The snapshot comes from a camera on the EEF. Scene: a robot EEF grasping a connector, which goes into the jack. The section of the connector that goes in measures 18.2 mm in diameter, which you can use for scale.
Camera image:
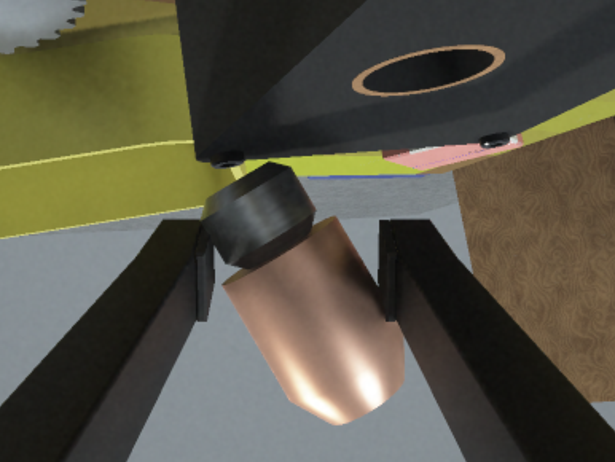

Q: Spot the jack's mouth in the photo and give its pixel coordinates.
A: [427, 72]
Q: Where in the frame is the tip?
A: [237, 179]
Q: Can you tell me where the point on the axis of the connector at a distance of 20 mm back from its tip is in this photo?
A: [297, 280]
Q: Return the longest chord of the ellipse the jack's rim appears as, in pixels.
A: 135
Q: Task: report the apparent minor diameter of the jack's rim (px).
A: 35
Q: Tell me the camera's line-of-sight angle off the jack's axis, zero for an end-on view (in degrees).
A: 74.7
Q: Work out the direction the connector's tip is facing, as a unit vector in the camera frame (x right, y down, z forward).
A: [-0.51, -0.86, 0.05]
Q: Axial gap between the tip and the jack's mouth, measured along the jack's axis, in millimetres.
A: 5.1 mm
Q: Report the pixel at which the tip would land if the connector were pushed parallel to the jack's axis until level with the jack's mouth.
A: [233, 151]
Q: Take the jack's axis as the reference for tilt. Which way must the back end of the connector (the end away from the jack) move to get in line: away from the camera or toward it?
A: Toward it
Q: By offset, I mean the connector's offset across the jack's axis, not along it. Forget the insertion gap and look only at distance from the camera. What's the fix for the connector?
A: Move it toward the camera.
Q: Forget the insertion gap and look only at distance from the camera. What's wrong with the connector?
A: Too far from the camera.
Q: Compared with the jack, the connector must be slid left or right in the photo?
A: Right
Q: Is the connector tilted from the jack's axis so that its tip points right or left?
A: Left
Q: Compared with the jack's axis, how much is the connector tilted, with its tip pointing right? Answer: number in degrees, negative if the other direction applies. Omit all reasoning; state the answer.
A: -21.3
